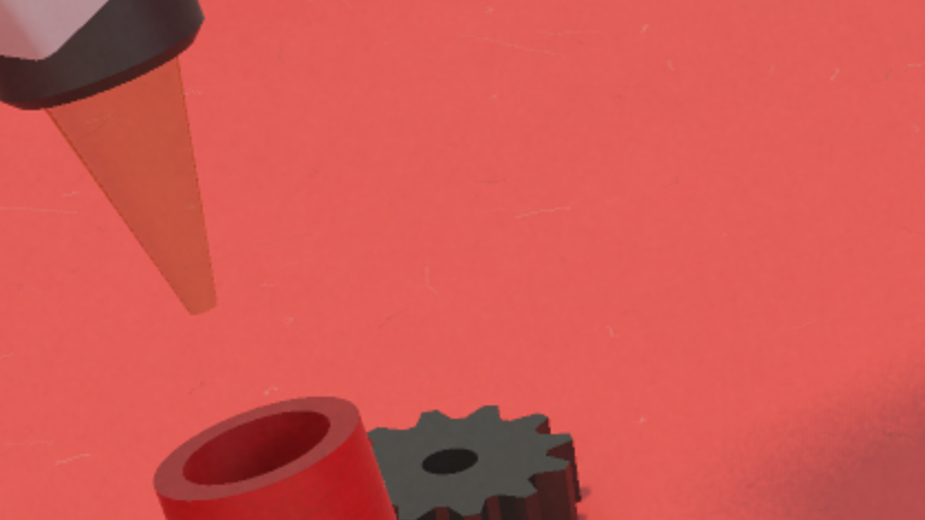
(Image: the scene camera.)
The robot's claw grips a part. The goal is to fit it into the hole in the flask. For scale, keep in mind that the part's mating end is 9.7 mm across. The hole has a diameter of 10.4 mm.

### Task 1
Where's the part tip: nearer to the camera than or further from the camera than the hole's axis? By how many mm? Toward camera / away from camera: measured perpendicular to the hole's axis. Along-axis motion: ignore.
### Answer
further, 0.3 mm
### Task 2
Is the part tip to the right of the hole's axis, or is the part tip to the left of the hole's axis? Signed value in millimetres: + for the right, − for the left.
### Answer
-0.2
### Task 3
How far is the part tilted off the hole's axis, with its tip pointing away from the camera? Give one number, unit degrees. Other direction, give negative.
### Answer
-4
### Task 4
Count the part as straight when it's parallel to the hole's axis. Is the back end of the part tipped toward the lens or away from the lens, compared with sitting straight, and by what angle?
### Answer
Away from the lens, 4°
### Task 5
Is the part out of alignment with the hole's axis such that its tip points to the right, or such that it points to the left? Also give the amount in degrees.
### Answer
right, 2°
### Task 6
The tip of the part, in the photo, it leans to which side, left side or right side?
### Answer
right
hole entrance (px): (256, 447)
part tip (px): (203, 308)
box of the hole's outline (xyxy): [182, 410, 330, 485]
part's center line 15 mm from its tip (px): (119, 103)
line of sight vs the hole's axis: 69°
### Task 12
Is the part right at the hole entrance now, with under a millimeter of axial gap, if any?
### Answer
no
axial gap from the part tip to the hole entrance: 10.4 mm
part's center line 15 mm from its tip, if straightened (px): (129, 103)
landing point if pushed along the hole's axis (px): (253, 446)
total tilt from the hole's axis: 4°
